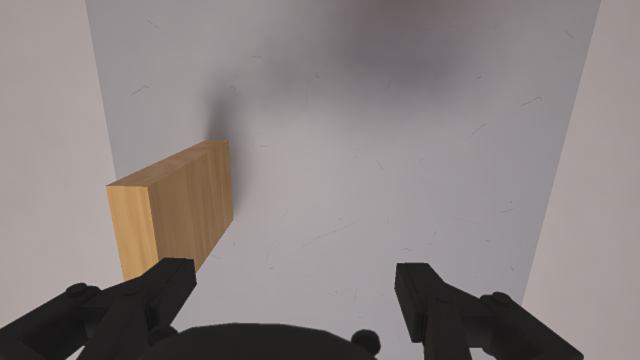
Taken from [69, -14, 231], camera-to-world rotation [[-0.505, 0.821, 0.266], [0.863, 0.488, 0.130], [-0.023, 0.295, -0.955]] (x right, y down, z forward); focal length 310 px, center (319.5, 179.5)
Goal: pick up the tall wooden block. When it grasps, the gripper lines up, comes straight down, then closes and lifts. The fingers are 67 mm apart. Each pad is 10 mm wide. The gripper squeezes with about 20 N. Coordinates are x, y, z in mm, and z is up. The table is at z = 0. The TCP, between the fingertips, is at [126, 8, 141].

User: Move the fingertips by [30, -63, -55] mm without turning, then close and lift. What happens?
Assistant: It's held firmly, and lifts cleanly.

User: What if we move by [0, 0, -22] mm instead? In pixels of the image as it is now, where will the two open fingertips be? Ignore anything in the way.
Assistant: [218, 240] and [384, 243]

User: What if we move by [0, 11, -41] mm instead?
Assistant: [252, 231] and [395, 234]
